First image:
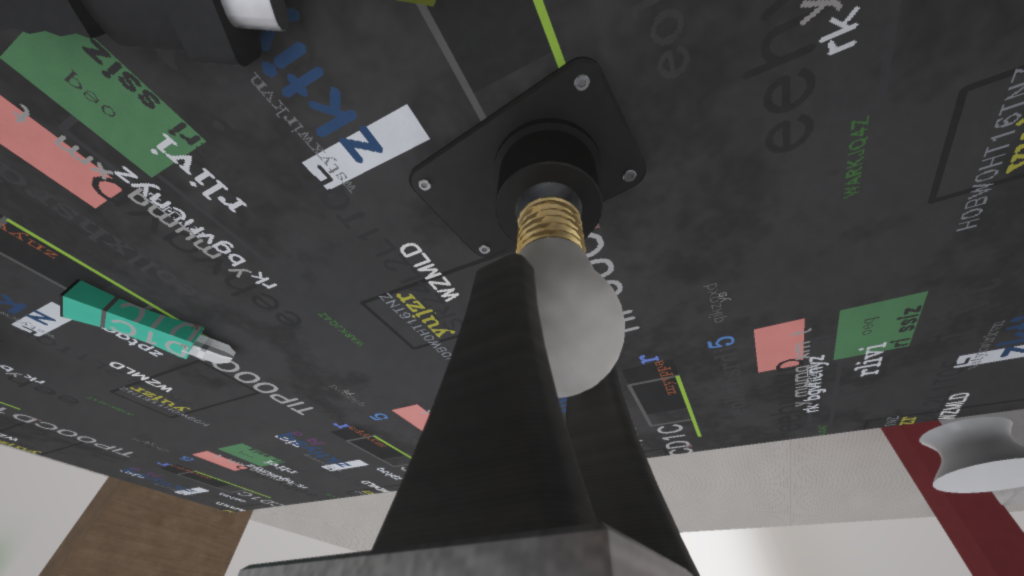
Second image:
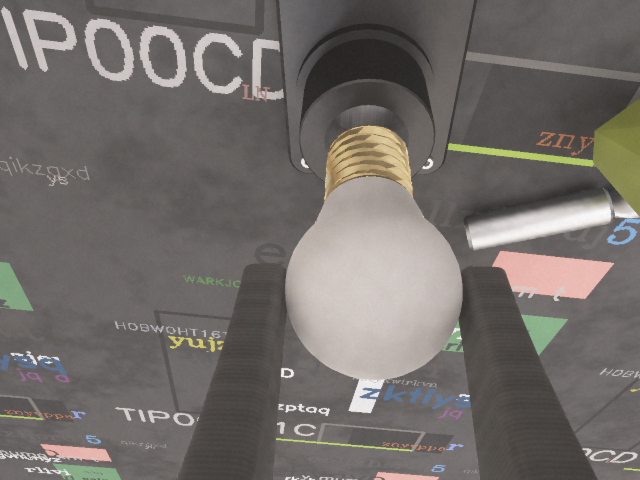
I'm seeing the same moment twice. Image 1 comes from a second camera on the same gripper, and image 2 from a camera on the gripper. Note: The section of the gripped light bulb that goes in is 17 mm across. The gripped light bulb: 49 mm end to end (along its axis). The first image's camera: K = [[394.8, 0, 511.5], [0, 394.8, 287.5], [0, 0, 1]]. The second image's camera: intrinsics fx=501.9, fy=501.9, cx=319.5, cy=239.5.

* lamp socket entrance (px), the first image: (548, 211)
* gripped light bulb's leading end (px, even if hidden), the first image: (549, 221)
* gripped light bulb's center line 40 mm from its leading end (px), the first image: (554, 346)
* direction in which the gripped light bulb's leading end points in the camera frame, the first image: [0.04, -0.72, 0.69]
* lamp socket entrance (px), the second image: (366, 142)
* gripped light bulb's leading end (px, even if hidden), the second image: (366, 156)
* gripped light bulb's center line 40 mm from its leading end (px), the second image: (373, 315)
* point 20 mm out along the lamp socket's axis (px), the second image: (368, 205)
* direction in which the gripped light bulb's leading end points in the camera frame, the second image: [0.04, -0.72, 0.69]
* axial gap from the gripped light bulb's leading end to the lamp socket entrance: 4.8 mm
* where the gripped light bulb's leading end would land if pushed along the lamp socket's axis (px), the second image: (366, 143)
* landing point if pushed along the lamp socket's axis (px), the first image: (549, 211)
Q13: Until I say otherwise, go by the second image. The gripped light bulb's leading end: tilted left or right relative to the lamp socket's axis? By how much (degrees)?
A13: 0 deg
